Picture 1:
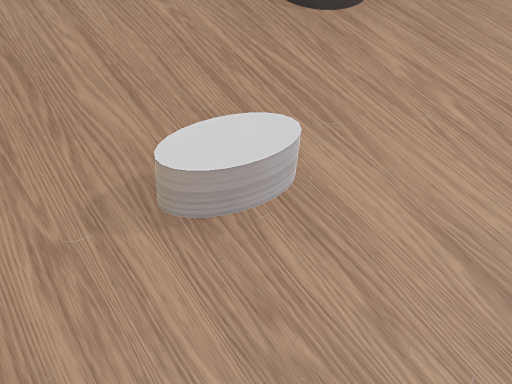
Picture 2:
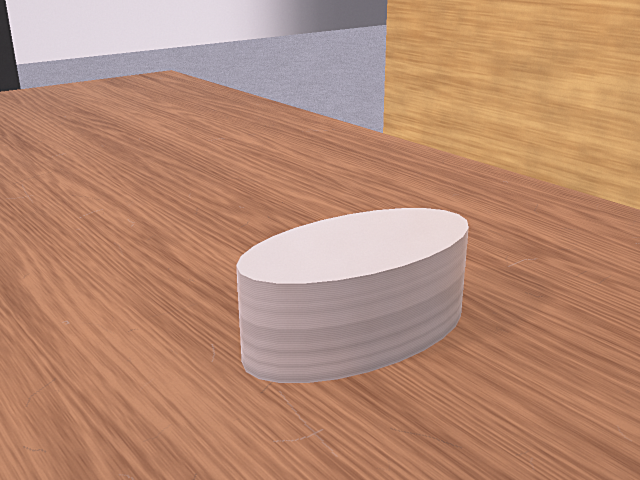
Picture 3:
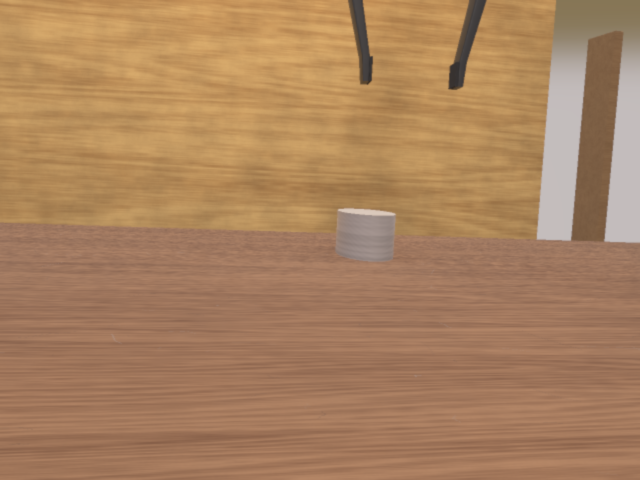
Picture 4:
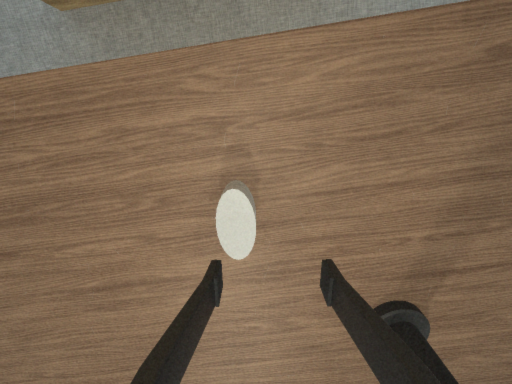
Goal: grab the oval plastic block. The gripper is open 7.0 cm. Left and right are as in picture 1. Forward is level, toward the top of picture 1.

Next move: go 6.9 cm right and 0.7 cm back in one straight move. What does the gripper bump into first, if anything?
Nothing
